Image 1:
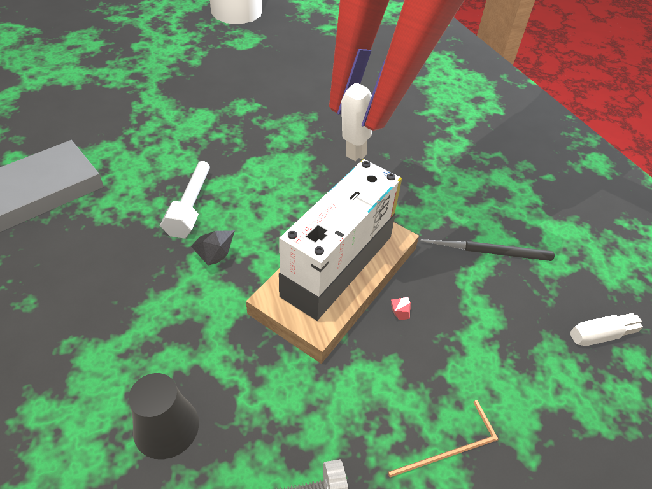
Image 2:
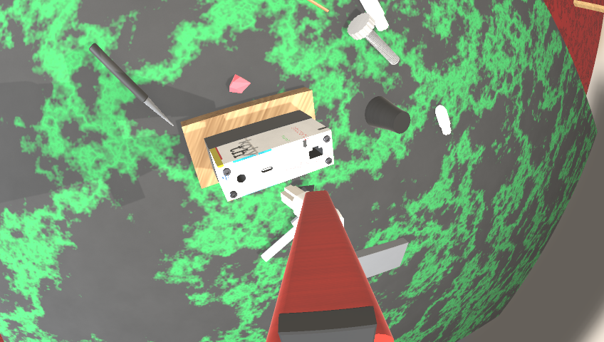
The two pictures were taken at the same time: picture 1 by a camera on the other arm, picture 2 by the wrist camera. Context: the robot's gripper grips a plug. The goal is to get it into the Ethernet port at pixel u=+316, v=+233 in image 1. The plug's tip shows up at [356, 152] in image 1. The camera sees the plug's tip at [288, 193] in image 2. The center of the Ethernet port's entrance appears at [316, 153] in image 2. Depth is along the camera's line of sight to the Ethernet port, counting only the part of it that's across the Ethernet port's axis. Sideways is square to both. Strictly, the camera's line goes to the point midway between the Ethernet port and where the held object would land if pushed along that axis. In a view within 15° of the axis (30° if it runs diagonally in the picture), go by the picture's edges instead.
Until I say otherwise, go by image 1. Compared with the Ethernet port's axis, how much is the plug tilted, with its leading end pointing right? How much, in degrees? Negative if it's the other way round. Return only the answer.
+4

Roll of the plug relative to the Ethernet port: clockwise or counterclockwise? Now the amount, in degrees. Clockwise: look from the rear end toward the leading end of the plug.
2° clockwise

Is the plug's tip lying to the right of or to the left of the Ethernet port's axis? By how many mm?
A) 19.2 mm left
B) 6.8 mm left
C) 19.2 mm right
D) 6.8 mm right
C

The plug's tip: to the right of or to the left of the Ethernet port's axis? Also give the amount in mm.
19.2 mm right

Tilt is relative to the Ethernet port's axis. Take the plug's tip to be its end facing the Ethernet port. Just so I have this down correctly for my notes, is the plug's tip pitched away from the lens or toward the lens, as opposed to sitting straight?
Away

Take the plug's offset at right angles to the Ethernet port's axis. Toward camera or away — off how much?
33.9 mm away from the camera.
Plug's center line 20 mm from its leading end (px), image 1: [357, 128]
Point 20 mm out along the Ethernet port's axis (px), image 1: [317, 209]
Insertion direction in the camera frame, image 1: [-0.05, 0.65, 0.75]
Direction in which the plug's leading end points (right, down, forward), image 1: [0.04, 0.52, 0.85]
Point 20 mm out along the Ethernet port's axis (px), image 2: [328, 163]
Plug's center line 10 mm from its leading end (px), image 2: [297, 199]
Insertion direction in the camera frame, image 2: [-0.43, -0.42, 0.80]
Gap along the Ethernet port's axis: 35.6 mm
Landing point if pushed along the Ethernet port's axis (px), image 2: [269, 170]
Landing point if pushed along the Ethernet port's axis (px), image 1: [351, 196]

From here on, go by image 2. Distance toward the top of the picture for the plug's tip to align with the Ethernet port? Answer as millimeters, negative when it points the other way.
+33.7

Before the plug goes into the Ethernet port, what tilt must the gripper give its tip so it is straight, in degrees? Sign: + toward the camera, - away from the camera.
-5°

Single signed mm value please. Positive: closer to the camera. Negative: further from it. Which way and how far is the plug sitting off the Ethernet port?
19.4

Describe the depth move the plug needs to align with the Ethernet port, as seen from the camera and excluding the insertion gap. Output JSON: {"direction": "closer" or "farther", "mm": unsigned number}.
{"direction": "farther", "mm": 19.4}
